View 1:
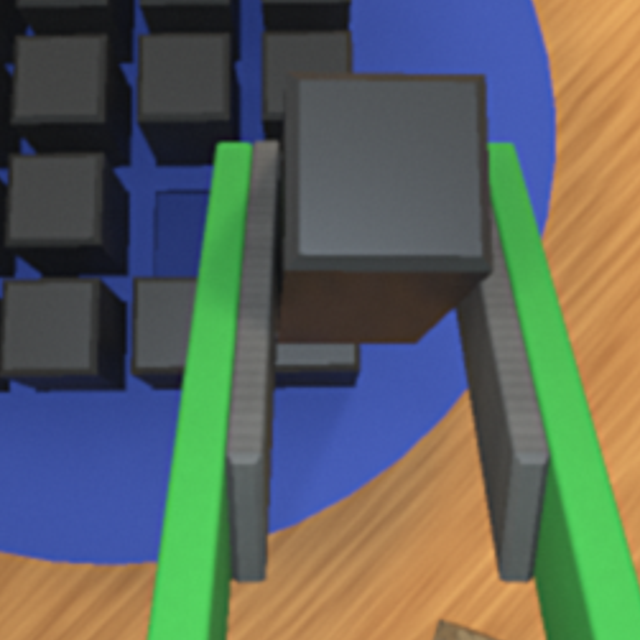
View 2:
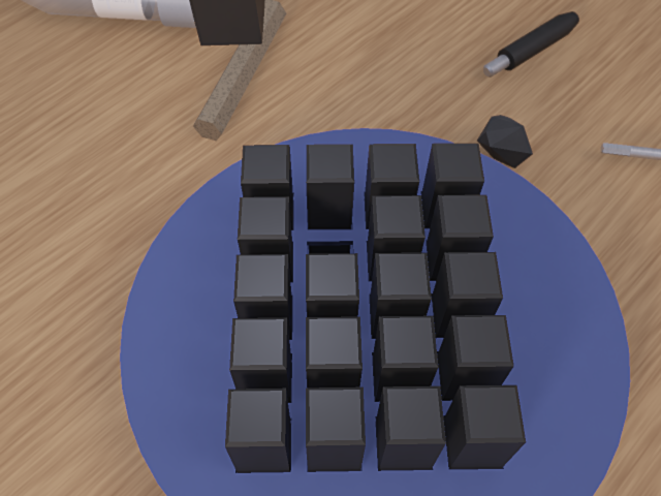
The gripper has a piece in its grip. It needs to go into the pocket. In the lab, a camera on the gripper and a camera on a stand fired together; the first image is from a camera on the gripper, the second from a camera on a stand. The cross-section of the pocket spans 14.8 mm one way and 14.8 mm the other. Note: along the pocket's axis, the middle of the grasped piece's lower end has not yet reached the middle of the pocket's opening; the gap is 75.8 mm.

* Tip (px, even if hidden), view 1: [345, 276]
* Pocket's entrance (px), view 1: [198, 232]
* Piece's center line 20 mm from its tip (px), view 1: [360, 238]
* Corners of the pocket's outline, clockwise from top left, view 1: [155, 190], [241, 189], [241, 274], [153, 276]
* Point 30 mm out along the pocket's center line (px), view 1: [178, 190]
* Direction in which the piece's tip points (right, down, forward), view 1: [-0.04, 0.25, 0.97]
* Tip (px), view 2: [234, 26]
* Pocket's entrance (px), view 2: [330, 261]
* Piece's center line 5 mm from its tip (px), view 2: [230, 9]
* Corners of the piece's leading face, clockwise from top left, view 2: [210, 9], [261, 7], [258, 44], [205, 45]
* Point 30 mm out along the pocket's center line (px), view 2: [331, 208]
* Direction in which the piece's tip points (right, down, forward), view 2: [0.04, 0.50, 0.86]
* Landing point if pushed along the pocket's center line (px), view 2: [259, 206]
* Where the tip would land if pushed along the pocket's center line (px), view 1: [334, 354]
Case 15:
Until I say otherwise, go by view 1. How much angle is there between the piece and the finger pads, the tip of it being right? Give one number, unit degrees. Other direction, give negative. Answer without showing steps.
-2
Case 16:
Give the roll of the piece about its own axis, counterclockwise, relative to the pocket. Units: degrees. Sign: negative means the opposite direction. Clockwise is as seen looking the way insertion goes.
-1
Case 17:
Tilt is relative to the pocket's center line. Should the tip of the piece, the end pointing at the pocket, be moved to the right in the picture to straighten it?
Yes
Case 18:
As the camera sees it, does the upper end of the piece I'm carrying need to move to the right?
No
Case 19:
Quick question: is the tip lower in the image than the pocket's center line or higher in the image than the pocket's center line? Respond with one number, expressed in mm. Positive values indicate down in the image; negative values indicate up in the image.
20.7
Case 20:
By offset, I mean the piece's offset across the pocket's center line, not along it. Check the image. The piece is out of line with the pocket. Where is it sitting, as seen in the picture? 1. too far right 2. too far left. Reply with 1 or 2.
1
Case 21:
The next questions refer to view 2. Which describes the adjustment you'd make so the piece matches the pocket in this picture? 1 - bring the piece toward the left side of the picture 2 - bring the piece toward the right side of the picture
2
